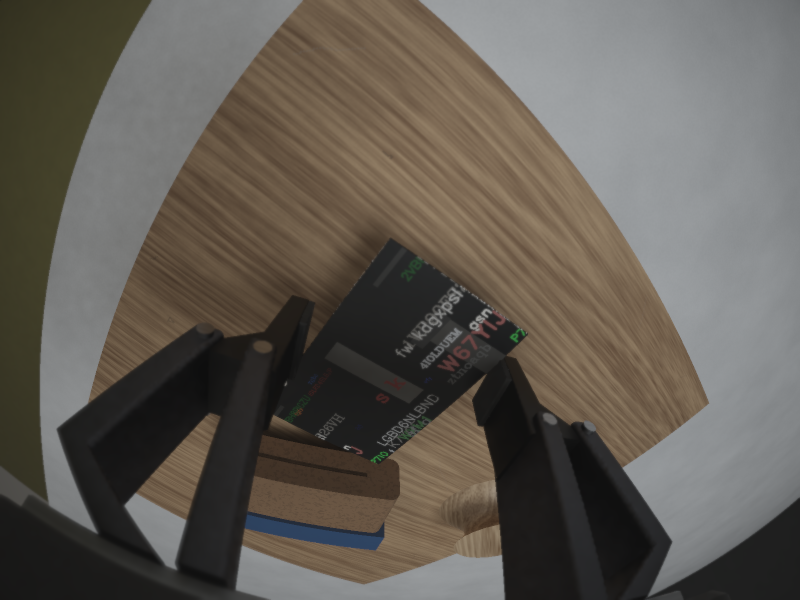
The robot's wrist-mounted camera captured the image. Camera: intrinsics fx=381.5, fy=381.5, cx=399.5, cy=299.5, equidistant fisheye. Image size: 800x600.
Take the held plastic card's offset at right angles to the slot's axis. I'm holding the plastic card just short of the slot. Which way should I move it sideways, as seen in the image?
Left.

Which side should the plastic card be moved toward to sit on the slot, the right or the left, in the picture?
left

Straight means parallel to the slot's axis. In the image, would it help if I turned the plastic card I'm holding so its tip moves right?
Yes

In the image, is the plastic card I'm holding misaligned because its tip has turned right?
No

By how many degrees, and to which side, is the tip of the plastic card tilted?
20° to the left

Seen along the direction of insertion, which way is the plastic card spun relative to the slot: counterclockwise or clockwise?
It's spun clockwise.

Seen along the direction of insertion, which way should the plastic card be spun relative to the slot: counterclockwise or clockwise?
It should be spun counterclockwise.
